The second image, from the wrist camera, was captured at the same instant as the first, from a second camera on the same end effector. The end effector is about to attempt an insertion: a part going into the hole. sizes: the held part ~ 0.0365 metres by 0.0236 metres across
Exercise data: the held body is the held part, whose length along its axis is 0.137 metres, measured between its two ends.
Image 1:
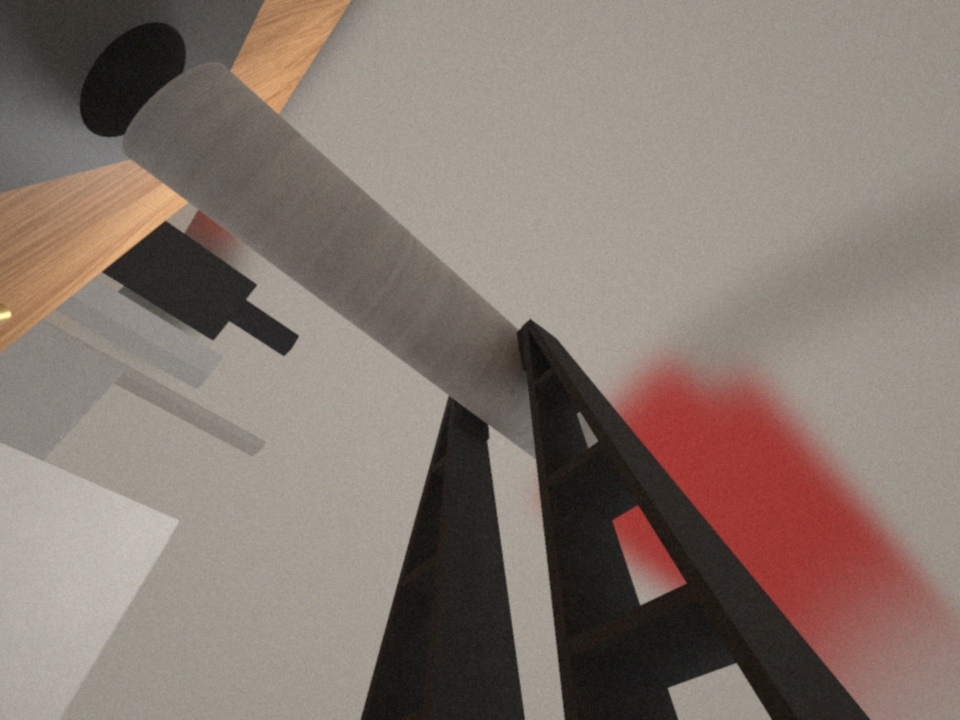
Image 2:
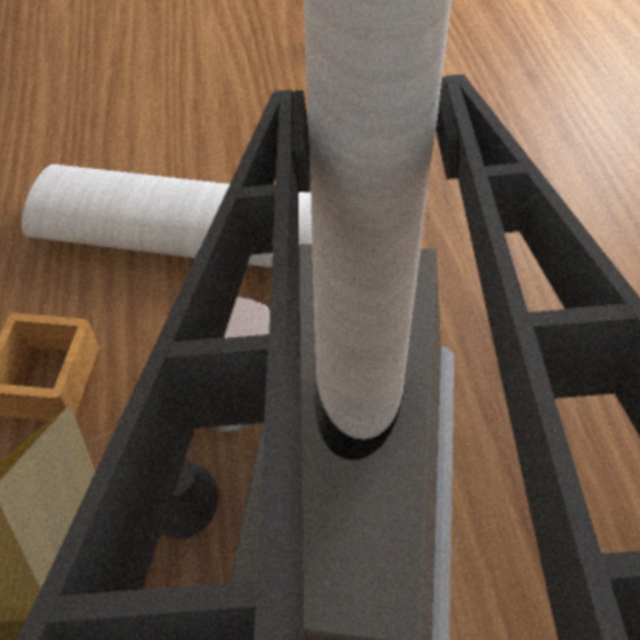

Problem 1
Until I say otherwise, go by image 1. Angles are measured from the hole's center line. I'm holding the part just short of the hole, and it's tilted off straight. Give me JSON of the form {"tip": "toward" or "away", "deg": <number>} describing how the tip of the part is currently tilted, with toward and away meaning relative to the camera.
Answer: {"tip": "toward", "deg": 2}

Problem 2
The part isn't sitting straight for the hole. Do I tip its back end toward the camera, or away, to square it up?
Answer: Toward

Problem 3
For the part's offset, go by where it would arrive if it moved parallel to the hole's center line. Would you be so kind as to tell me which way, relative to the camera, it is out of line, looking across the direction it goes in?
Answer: Away from the camera

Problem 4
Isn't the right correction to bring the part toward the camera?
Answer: Yes

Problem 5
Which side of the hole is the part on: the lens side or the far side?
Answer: the far side

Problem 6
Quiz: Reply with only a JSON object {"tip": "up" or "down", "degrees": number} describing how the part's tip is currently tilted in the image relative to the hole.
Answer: {"tip": "up", "degrees": 7}

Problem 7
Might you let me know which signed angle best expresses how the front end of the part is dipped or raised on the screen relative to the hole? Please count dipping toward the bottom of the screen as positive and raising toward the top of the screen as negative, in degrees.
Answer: -7°

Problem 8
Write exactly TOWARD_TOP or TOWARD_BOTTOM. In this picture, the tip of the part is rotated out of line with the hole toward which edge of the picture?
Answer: TOWARD_TOP
